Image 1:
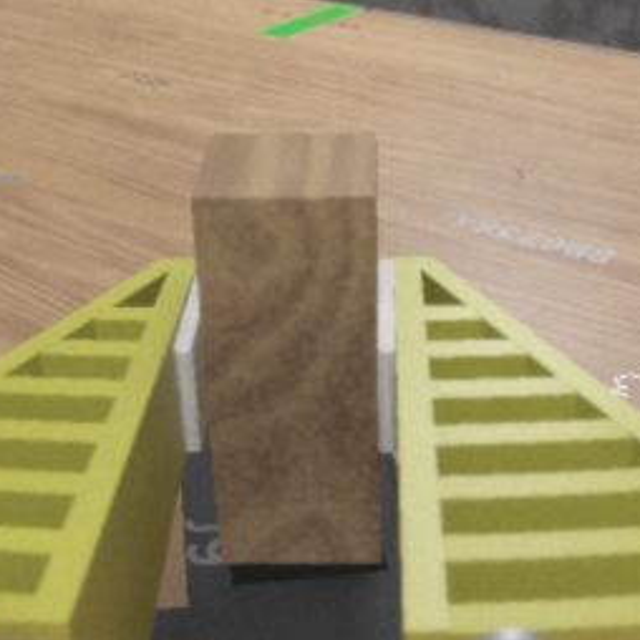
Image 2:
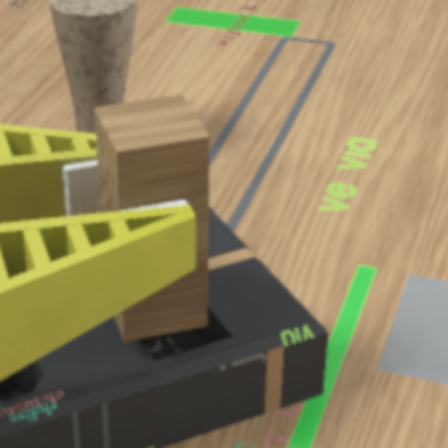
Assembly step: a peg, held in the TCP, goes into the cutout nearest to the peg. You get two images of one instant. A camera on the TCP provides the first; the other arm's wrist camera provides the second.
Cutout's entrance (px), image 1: (302, 531)
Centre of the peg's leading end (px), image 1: (305, 516)
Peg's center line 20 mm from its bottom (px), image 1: (298, 375)
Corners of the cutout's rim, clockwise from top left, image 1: (222, 495), (364, 482), (388, 570), (232, 585)
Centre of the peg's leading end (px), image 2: (154, 308)
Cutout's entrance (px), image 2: (175, 324)
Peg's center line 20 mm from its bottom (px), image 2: (152, 231)
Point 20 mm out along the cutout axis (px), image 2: (174, 250)
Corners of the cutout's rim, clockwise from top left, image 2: (119, 312), (194, 290), (233, 336), (154, 361)
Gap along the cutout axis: 6.3 mm
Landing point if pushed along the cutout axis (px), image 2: (154, 330)
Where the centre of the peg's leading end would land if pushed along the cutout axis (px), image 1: (307, 556)
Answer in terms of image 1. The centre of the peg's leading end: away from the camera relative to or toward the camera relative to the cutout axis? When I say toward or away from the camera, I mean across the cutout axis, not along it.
Toward
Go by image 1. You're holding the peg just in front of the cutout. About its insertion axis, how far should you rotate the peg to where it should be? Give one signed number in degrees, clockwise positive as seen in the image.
-10°
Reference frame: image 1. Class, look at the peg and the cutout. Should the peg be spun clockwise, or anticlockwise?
anticlockwise
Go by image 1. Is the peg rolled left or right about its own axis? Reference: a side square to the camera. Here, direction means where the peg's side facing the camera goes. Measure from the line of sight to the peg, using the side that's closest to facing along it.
Left
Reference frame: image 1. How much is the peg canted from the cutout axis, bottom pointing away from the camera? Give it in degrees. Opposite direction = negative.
0
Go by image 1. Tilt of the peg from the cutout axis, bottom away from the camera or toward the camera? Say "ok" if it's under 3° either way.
ok
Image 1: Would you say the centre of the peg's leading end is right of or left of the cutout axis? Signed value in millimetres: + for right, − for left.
0.5
